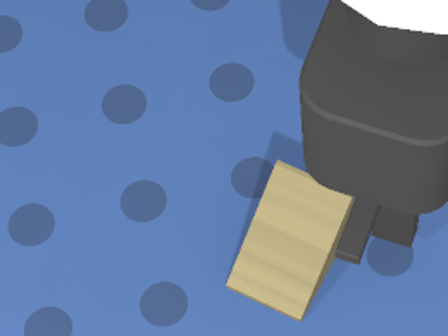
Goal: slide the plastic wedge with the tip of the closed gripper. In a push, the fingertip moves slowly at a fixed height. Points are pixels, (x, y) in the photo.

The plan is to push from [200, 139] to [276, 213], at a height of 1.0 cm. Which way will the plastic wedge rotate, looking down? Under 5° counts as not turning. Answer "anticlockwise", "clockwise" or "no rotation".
no rotation
